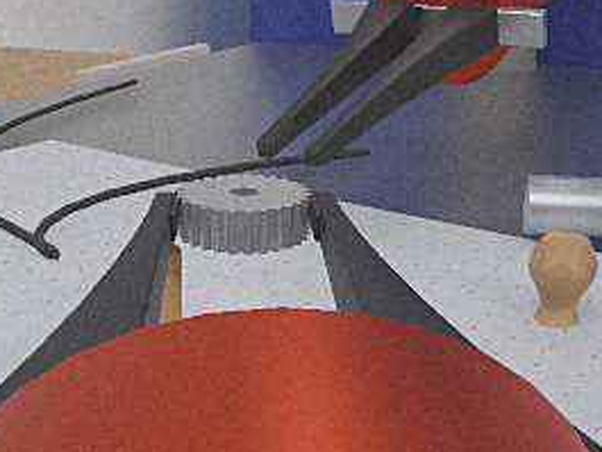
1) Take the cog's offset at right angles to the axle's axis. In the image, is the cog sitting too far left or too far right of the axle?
Right
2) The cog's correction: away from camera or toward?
Away from the camera.
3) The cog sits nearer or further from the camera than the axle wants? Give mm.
Nearer, 4.1 mm.
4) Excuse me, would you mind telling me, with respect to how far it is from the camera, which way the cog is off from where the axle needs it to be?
Too near the camera
